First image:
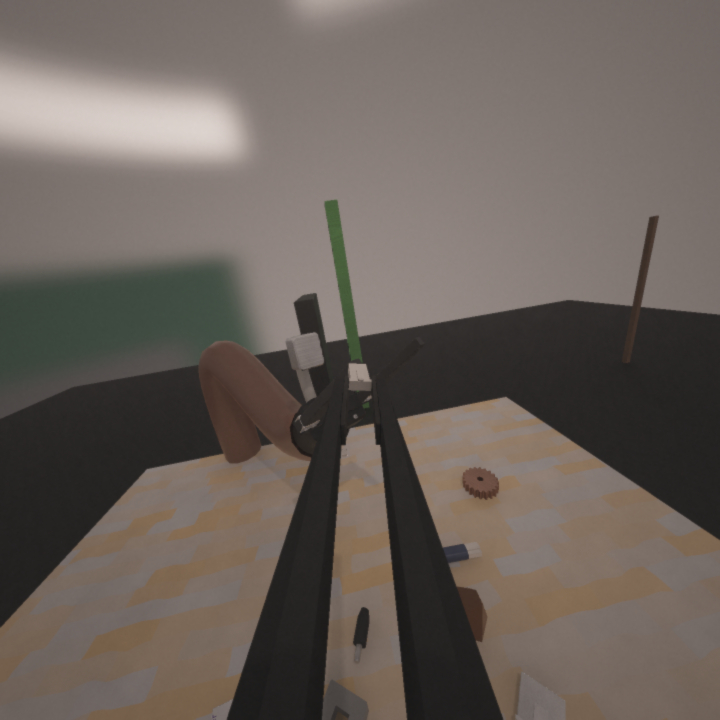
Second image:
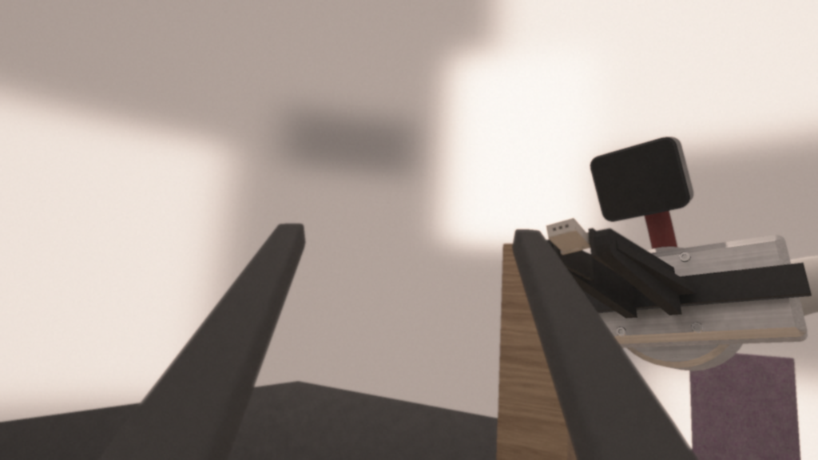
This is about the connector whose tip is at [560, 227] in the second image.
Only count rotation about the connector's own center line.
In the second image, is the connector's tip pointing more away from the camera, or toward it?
toward
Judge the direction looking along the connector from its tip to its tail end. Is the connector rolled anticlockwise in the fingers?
yes
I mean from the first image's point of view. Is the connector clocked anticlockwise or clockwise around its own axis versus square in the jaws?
clockwise
